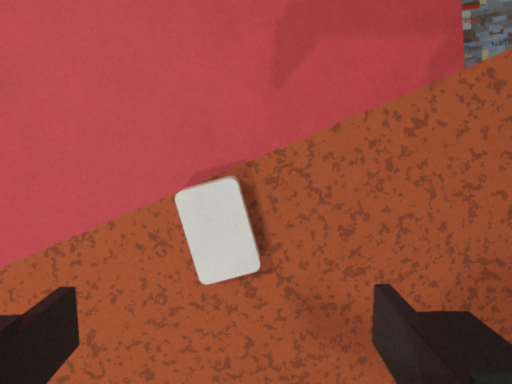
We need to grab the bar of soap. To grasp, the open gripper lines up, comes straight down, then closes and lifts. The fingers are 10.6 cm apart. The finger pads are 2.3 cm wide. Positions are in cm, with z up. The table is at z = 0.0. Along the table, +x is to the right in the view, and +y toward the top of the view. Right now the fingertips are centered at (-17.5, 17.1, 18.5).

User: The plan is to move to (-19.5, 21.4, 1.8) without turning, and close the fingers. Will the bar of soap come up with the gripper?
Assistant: No.

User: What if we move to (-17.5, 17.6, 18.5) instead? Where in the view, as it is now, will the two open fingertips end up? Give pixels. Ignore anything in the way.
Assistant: (78, 303) and (372, 301)

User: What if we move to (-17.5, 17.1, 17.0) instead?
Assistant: (97, 297) and (359, 294)
